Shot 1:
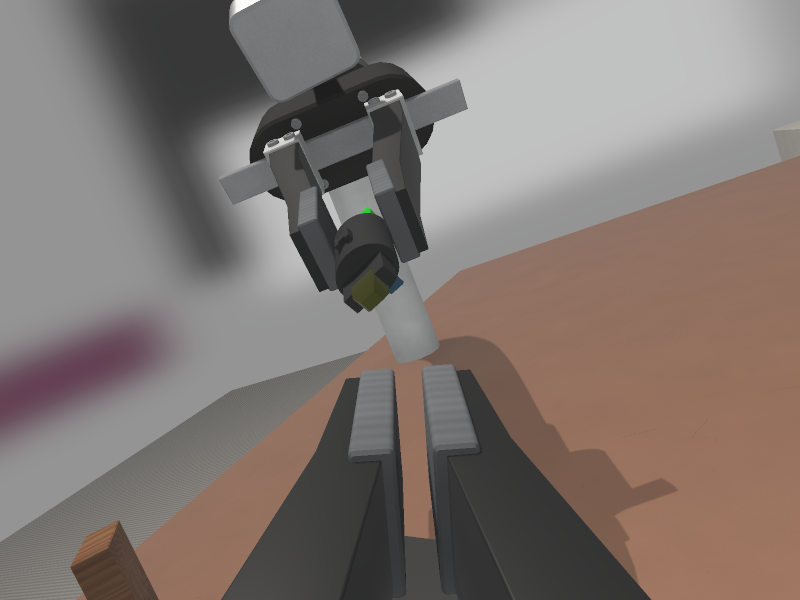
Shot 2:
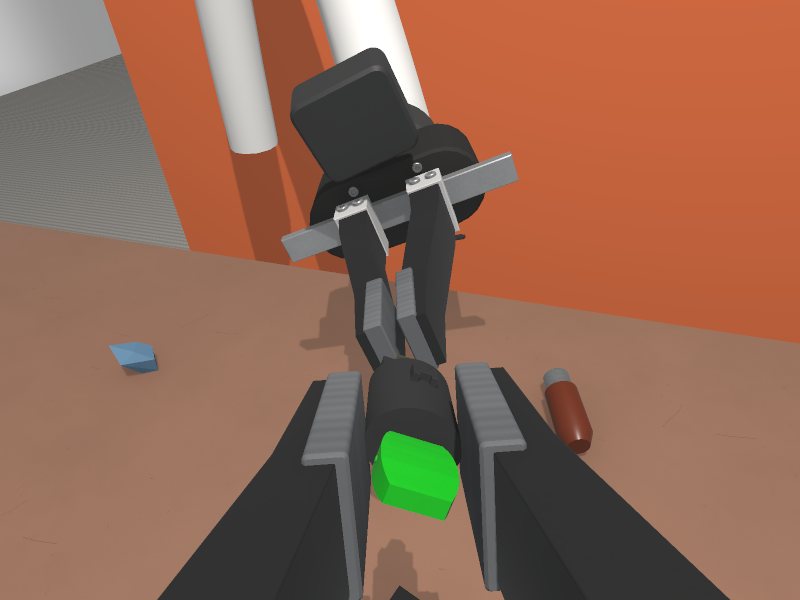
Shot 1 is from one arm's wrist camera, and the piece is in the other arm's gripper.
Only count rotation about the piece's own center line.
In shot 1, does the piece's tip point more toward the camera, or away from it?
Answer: Toward
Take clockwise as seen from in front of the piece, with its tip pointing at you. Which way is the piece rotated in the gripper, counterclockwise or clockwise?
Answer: Counterclockwise
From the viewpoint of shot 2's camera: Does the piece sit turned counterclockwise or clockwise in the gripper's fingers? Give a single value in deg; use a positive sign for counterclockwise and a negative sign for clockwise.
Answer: -23.1
